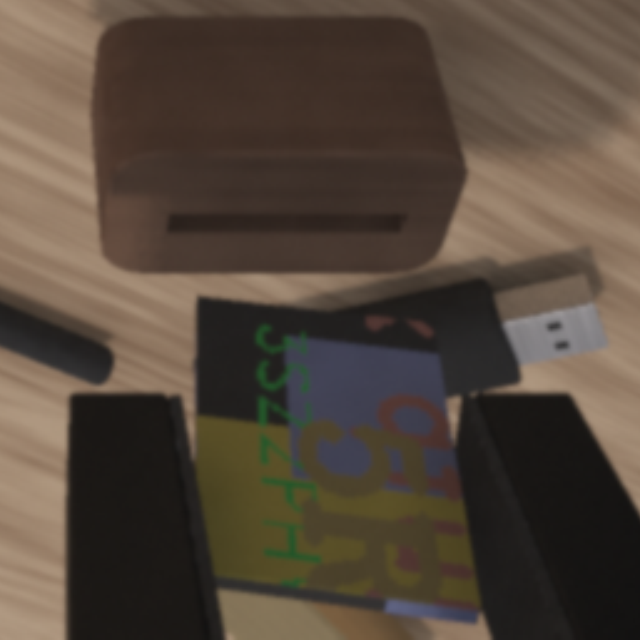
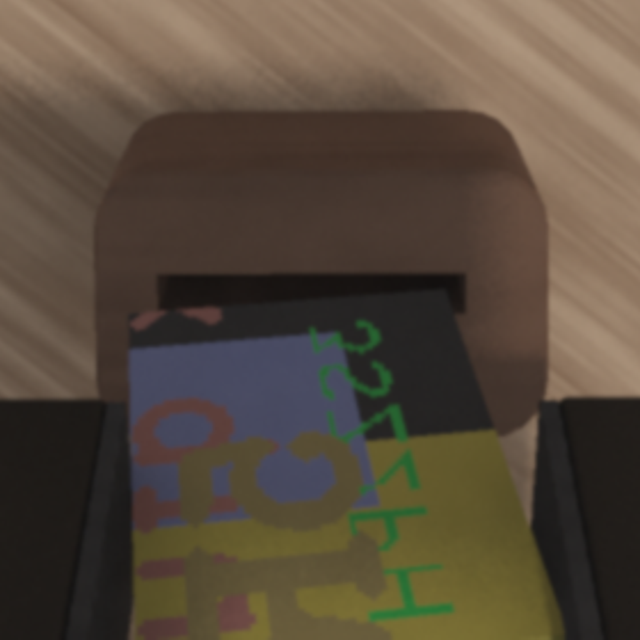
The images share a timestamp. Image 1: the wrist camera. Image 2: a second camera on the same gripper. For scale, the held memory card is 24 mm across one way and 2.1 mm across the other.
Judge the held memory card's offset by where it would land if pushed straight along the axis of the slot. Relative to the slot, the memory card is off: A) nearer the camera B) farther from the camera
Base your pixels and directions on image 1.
B
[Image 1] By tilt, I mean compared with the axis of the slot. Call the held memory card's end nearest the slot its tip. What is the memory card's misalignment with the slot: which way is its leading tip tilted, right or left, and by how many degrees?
Right, 5 degrees
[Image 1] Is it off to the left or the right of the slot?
right
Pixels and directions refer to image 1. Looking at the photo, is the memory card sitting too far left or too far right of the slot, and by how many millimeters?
Too far right, 1 mm
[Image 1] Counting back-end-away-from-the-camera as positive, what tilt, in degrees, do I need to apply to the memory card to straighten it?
15 degrees
